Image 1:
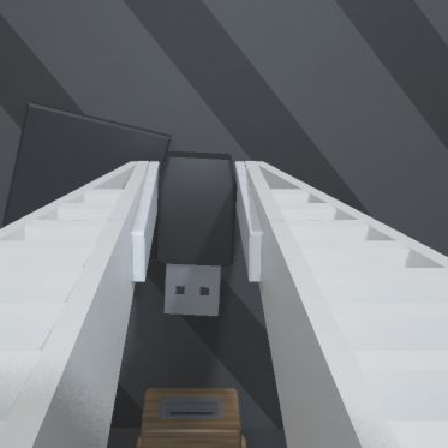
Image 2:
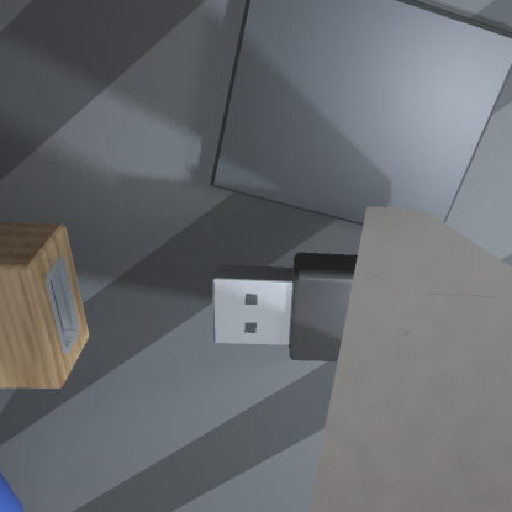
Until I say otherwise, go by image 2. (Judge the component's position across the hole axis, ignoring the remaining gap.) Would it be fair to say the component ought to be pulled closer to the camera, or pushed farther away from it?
pulled
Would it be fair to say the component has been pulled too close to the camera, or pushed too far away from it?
pushed
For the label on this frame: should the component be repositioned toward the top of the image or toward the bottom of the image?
Bottom
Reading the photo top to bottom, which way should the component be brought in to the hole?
Toward the bottom
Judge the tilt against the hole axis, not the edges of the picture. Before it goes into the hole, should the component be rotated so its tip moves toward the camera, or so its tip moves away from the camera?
It should be rotated so its tip moves away from the camera.
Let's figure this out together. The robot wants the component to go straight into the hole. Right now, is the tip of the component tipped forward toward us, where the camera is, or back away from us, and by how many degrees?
Forward toward us, 4.0 degrees.
